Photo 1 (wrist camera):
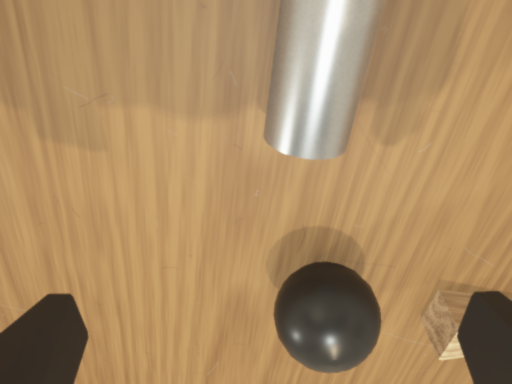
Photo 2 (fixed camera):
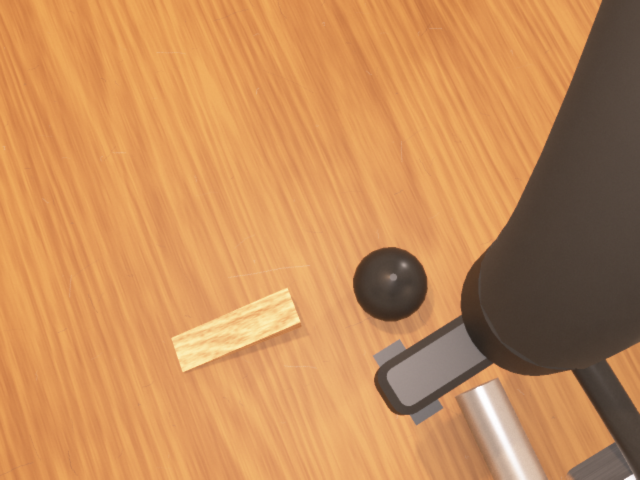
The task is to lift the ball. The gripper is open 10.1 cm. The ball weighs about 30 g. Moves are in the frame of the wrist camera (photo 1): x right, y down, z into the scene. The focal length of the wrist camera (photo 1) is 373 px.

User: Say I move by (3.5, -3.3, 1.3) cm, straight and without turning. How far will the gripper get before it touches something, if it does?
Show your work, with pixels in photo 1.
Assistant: Path of the gripper's tip: (269, 313) to (383, 188)
Height above the table: 6.8 cm to 3.8 cm
Nothing is in the way.
Answer: All the way
